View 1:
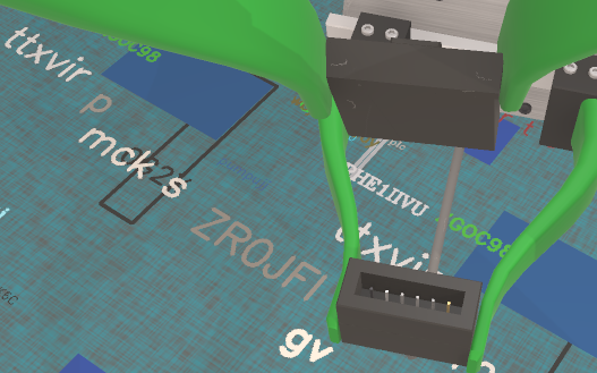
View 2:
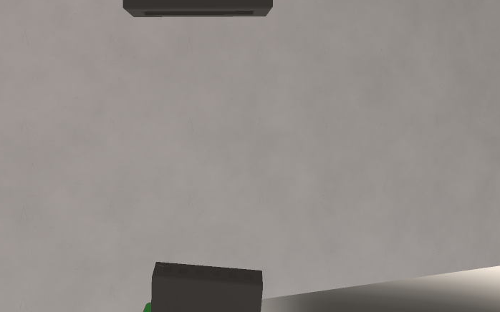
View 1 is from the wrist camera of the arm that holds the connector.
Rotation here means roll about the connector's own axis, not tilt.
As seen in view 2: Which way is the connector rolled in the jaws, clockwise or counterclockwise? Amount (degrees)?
counterclockwise, 11 deg
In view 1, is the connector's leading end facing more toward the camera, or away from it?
away
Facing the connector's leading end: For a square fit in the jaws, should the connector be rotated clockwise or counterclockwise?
clockwise
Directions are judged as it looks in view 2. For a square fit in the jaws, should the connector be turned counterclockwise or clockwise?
clockwise
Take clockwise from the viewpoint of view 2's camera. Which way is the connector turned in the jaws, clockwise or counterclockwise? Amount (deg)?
counterclockwise, 11 deg
